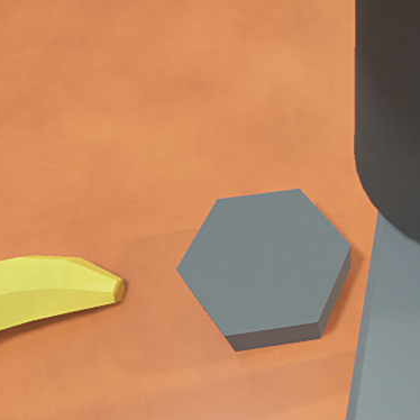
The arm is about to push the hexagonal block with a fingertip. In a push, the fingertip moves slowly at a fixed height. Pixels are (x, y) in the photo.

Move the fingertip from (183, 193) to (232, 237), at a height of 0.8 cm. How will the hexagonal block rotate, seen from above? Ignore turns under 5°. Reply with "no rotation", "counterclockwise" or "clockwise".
no rotation
